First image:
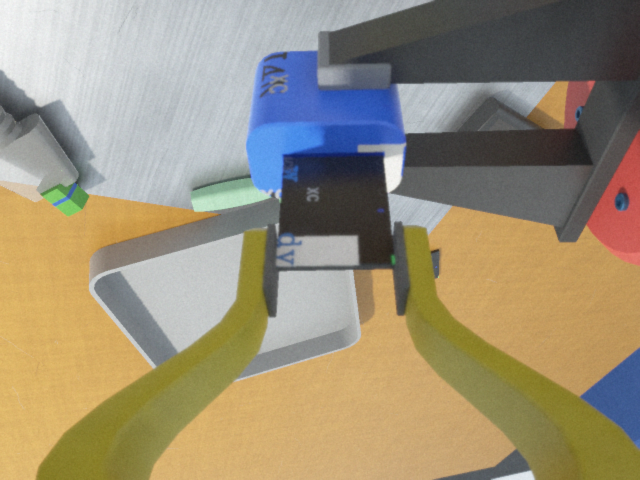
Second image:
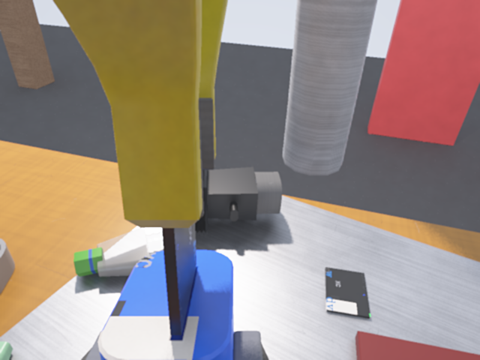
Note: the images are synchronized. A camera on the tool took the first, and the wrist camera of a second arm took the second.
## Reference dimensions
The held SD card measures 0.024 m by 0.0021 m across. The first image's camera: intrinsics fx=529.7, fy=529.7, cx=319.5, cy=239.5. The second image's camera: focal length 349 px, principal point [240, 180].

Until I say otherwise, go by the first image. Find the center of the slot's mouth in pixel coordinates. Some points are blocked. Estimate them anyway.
[333, 157]
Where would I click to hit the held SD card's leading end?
[333, 159]
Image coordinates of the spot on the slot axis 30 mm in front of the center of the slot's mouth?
[335, 257]
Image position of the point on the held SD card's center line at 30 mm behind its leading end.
[335, 260]
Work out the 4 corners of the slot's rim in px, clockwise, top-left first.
[282, 154], [384, 152], [383, 159], [283, 161]
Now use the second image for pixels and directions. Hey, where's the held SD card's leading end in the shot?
[185, 294]
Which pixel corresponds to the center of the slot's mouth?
[185, 297]
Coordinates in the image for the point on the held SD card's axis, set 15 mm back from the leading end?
[181, 233]
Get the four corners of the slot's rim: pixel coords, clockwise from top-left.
[187, 266], [197, 266], [182, 340], [169, 340]
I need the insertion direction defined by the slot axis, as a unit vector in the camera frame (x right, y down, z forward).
[0.00, 0.95, 0.32]
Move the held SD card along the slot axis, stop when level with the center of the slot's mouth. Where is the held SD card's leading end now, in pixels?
[185, 297]
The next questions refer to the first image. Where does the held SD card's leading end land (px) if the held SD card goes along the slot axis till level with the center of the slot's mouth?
[333, 157]
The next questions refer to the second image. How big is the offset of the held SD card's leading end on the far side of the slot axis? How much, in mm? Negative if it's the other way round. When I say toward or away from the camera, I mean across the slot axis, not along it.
0
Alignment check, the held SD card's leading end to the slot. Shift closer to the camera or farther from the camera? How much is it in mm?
0 mm
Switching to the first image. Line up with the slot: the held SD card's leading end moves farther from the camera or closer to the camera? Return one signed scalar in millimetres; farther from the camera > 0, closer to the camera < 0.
0
